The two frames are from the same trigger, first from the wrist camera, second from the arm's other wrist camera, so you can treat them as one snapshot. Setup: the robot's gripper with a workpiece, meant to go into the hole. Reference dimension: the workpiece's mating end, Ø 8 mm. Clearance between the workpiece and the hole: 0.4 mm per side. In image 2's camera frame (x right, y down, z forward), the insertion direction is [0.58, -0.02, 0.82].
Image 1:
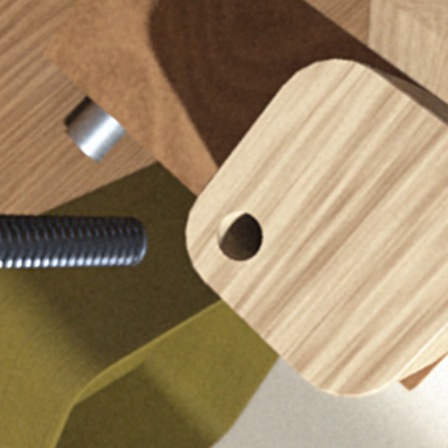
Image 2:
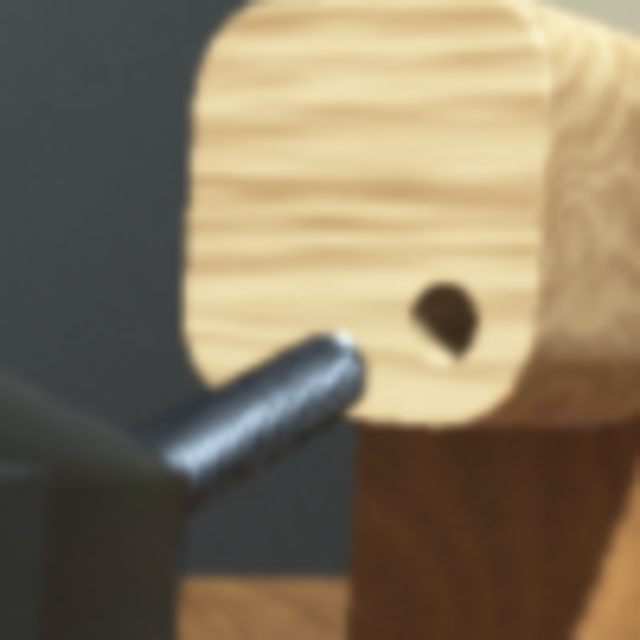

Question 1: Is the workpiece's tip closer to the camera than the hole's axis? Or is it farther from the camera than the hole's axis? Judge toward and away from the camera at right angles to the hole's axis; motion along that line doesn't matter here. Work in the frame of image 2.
closer
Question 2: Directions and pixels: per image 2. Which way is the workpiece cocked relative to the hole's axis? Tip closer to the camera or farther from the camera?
farther
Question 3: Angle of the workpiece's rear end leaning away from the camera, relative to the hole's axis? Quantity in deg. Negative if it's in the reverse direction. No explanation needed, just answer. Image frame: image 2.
-11
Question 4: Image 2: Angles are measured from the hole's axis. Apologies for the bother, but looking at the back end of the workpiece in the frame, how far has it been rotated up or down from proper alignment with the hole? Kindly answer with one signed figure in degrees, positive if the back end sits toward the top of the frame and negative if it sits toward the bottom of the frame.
-15°
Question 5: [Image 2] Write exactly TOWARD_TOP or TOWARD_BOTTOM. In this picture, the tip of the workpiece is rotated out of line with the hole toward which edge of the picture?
TOWARD_TOP
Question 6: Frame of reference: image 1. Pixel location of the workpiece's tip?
(132, 241)
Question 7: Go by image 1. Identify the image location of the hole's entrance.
(239, 236)
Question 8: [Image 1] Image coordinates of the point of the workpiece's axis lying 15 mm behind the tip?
(56, 240)
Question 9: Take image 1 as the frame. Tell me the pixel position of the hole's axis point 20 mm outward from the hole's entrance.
(187, 238)
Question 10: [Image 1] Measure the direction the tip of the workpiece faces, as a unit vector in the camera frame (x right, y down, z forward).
[0.82, 0.03, 0.58]
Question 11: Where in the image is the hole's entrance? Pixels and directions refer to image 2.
(443, 322)
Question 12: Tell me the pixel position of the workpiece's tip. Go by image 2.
(332, 371)
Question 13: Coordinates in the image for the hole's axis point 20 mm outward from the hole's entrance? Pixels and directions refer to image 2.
(326, 315)
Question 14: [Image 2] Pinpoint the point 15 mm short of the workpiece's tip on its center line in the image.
(253, 417)
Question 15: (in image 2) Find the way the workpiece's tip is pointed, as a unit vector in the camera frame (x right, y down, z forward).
[0.41, -0.29, 0.86]
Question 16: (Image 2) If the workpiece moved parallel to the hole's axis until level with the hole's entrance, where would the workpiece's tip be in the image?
(479, 375)
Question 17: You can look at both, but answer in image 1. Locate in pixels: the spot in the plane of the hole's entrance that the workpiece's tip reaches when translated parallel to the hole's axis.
(202, 237)
